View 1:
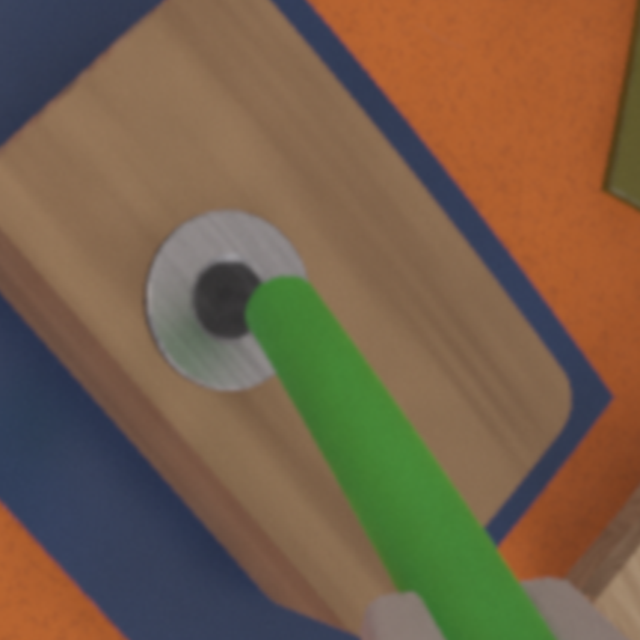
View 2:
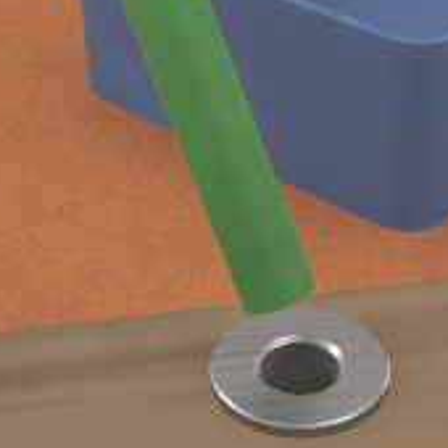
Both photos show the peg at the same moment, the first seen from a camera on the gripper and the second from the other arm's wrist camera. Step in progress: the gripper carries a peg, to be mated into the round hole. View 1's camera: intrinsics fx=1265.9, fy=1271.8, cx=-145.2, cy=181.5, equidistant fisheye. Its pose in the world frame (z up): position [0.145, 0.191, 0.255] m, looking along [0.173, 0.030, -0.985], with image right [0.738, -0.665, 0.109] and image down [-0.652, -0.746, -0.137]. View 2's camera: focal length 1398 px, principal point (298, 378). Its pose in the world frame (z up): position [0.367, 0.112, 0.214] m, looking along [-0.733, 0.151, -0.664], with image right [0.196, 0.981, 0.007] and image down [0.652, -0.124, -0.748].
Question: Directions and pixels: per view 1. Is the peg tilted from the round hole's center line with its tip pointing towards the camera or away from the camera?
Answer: Away
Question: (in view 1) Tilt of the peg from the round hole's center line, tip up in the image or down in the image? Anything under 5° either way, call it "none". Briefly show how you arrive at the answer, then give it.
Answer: Tip at (282, 310)
50 mm back along its center line: (406, 504)
If it were straight, that would be at (474, 288)
The difference has a component of 208.4 px down in the image
At about 9.1 px/mm, that's 208.4 / 9.1 = 22.9 mm
Its tail end leans asin(22.9 / 50) = 27° that way, so its tip points up in the image
So: Up
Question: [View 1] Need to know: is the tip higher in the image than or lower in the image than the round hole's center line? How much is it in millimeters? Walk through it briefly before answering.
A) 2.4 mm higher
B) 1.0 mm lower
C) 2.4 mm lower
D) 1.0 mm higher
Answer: Tip at (282, 310), round hole at (232, 299)
Gap along the axis ≈ 13.5 mm
Pushed straight in, it lands at (245, 313)
Its miss has a component of 15.7 px down in the image
Scale that way ≈ 6.51 px/mm
Offset = 15.7 / 6.51 = 2.4 mm
So: C
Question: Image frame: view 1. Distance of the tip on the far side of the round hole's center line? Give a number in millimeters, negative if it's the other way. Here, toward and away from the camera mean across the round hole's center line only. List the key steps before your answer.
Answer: View 1: tip at (282, 310), round hole at (232, 299)
View 2: tip at (280, 298), round hole at (300, 364)
Let g be the gap along the axis, d the offset away from view 1's camera, and s the offset downward in view 1
s ≈ 2.4 mm
In view 1 it looks 7.2 mm out along the axis: 0.4 g + 0.92 d - 0.01 s = 7.2
In view 2 it looks 9.6 mm out along the axis: 0.75 g - 0.59 d + 0.28 s = 9.6
Solving: g = 13.5 mm, d = 2.0 mm
So: +2.0
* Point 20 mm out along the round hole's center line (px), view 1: (288, 292)
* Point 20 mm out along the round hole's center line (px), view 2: (301, 259)
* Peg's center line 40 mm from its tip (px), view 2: (179, 36)
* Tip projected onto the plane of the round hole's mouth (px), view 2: (280, 367)
